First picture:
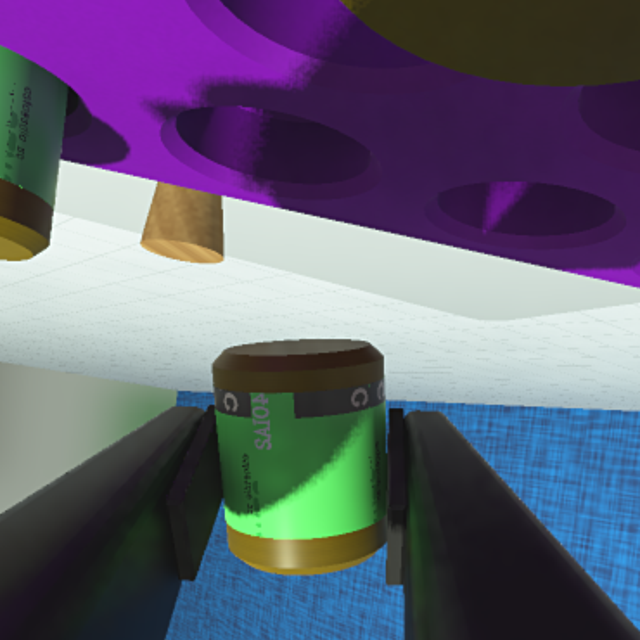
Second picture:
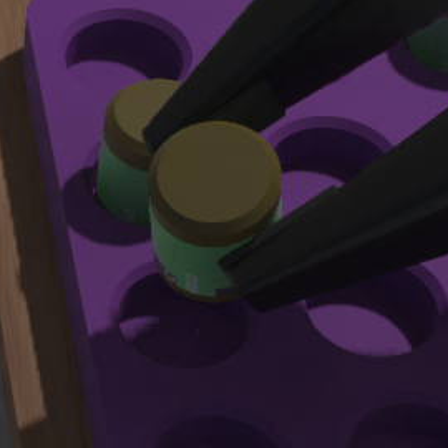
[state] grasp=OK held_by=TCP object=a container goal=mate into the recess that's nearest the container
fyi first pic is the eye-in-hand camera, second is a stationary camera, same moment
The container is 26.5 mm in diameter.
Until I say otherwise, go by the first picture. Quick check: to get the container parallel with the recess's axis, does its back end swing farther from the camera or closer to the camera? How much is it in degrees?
13° closer
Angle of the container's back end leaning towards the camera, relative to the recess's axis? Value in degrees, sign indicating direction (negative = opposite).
-13
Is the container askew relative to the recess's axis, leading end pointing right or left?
Left
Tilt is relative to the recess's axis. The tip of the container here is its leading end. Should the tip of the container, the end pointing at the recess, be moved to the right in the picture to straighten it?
Yes
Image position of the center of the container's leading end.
(297, 346)
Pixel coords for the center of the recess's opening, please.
(273, 159)
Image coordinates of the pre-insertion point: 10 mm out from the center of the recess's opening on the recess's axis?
(265, 224)
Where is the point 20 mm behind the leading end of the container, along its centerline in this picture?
(305, 471)
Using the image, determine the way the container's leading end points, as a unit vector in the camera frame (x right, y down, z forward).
[-0.04, -0.96, -0.27]
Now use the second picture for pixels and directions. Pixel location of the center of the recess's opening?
(184, 312)
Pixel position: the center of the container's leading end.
(216, 251)
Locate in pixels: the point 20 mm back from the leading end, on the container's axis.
(215, 205)
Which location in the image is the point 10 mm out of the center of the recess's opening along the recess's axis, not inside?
(190, 283)
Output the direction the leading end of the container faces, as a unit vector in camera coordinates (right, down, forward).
[0.19, 0.39, 0.90]
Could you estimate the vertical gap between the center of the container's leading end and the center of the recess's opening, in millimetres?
28
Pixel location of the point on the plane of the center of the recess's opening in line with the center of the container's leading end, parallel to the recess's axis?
(199, 335)
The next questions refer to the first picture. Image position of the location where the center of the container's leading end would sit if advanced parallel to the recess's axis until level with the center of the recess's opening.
(320, 165)
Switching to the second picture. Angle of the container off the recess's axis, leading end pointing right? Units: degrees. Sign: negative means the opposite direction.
6
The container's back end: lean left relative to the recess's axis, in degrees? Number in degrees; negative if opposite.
6
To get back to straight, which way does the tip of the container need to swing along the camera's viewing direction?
Toward the camera
